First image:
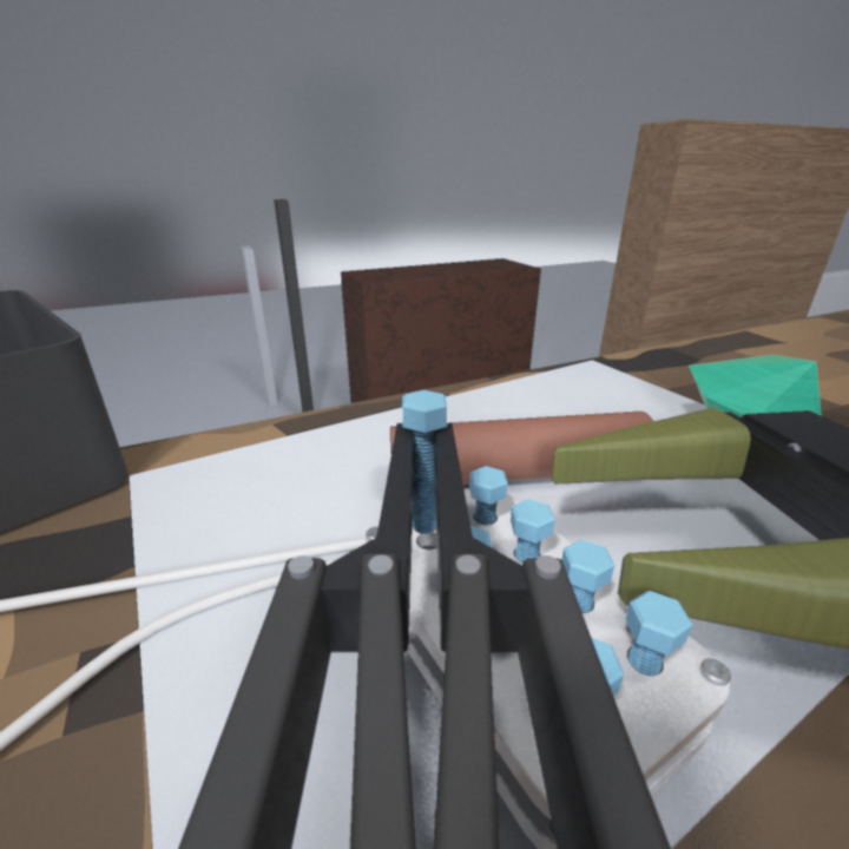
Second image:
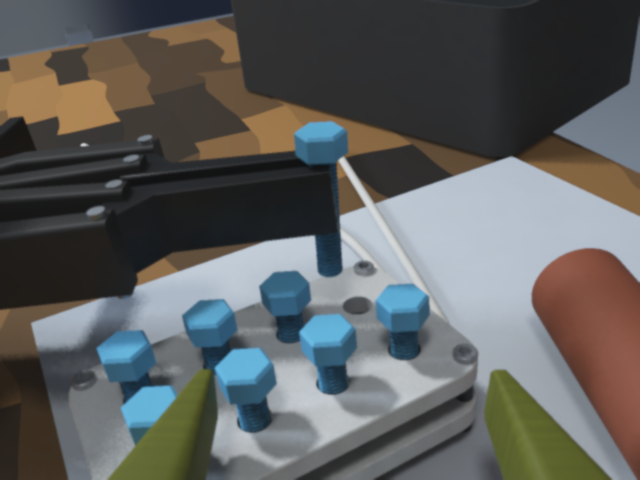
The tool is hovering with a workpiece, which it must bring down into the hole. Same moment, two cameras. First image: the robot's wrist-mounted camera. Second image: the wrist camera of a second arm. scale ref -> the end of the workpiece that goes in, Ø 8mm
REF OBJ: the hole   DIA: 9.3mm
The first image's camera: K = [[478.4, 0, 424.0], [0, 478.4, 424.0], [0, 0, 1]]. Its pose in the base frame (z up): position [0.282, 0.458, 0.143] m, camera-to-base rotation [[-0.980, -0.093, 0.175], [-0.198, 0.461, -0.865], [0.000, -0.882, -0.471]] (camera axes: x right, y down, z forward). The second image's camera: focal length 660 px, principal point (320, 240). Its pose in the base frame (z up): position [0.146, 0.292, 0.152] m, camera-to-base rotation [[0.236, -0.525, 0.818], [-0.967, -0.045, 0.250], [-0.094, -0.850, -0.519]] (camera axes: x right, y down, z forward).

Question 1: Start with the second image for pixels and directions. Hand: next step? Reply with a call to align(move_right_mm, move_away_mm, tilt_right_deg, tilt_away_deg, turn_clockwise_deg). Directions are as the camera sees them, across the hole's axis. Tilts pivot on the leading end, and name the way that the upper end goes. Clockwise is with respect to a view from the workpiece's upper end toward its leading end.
align(7.4, -2.1, -2, 0, 0)
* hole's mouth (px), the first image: (428, 540)
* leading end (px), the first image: (424, 527)
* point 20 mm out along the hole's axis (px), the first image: (429, 494)
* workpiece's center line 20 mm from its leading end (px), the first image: (424, 475)
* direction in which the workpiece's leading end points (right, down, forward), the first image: [0.00, 0.90, 0.45]
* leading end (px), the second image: (330, 270)
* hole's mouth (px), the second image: (357, 305)
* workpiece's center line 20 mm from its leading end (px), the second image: (326, 213)
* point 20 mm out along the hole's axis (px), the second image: (353, 251)
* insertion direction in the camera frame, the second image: [0.09, 0.85, 0.52]
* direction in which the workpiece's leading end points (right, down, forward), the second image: [0.07, 0.85, 0.52]
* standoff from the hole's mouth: 12.5 mm
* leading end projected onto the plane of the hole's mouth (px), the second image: (333, 303)
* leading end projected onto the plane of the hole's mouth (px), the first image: (424, 556)
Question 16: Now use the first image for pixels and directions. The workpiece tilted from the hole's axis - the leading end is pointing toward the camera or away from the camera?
toward
